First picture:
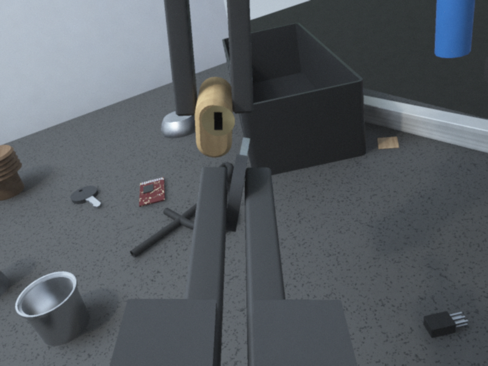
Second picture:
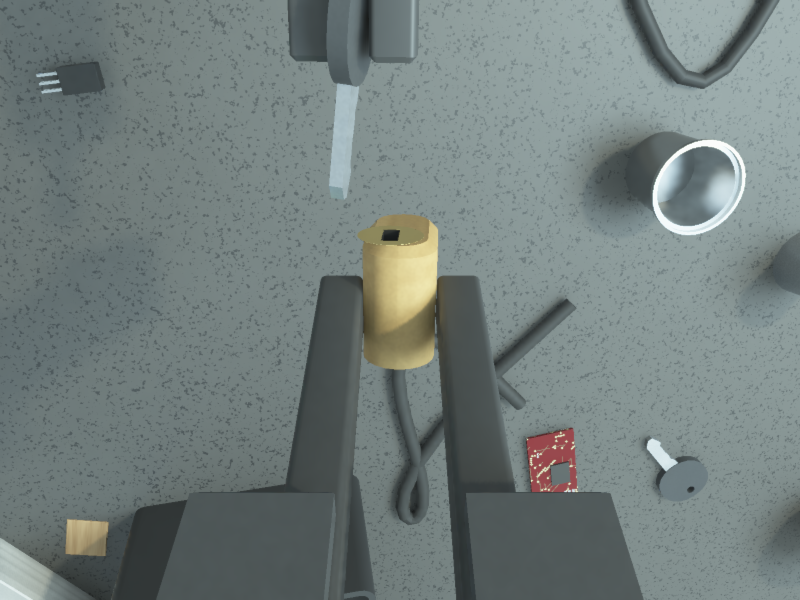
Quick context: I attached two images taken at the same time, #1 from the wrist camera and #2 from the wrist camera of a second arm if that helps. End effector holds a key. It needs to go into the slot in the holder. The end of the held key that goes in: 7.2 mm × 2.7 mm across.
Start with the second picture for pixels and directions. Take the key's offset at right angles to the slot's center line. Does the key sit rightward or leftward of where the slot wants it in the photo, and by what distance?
Leftward, 10.3 mm
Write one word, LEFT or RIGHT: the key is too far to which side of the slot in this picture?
LEFT
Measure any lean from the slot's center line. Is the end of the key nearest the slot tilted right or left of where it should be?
left
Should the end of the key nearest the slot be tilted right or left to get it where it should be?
right
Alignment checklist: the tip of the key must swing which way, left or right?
right
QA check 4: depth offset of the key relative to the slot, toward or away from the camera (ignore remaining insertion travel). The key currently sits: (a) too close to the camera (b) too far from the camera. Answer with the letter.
b
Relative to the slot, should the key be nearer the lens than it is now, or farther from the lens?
Nearer
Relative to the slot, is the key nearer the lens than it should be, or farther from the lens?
Farther
